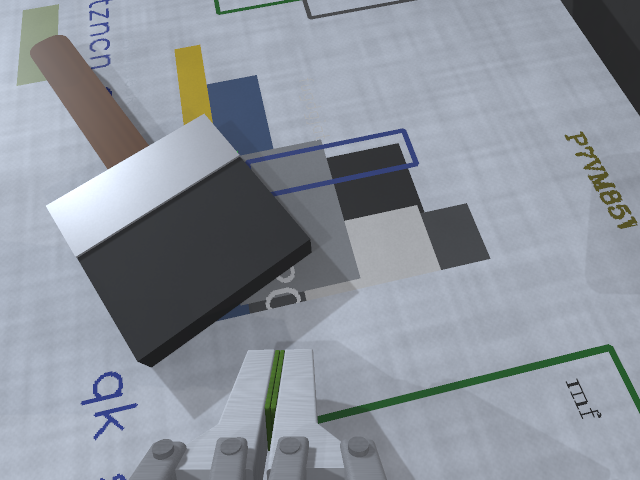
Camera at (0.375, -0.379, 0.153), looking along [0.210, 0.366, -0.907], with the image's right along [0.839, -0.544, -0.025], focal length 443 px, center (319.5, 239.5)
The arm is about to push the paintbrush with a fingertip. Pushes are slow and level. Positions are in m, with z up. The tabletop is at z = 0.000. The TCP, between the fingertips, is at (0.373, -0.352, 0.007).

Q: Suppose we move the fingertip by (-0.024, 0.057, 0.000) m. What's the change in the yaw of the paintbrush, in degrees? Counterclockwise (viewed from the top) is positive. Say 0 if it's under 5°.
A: -17
